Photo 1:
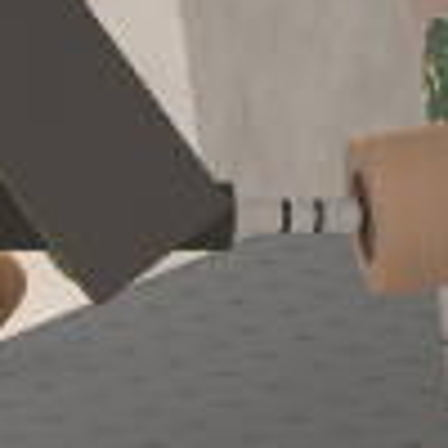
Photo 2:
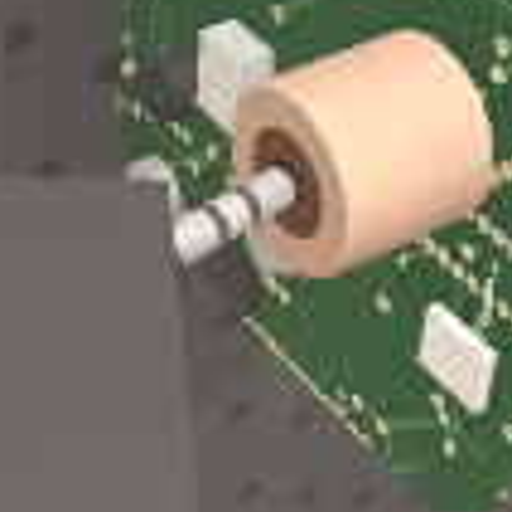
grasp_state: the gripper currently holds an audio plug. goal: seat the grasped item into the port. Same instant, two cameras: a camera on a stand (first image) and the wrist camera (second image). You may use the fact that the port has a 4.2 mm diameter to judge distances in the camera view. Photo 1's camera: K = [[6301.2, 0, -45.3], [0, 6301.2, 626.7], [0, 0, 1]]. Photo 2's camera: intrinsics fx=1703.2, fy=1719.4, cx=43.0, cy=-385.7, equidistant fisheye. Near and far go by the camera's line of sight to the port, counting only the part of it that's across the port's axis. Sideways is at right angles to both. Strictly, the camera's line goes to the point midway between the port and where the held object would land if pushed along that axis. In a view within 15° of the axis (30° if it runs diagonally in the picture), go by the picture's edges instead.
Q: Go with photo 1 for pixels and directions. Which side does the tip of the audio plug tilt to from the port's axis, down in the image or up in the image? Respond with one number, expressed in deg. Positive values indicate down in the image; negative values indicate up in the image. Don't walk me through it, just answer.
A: 9.1
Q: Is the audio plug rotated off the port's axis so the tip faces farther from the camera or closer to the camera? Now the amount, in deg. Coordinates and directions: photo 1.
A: 1.3° farther
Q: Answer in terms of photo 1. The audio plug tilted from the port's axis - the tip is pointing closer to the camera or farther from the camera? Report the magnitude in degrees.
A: 1.3° farther
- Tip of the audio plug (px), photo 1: (360, 216)
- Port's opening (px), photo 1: (363, 216)
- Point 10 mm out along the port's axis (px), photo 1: (270, 231)
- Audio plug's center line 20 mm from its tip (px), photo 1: (172, 215)
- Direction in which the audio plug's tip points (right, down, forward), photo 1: [0.99, -0.01, 0.16]
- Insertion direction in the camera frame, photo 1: [0.98, -0.16, 0.13]
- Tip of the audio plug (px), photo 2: (283, 184)
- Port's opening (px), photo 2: (286, 182)
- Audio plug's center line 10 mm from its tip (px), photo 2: (192, 235)
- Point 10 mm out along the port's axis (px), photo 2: (184, 222)
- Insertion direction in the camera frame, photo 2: [0.88, -0.16, 0.45]
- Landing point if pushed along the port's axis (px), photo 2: (287, 183)
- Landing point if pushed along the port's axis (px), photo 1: (363, 215)
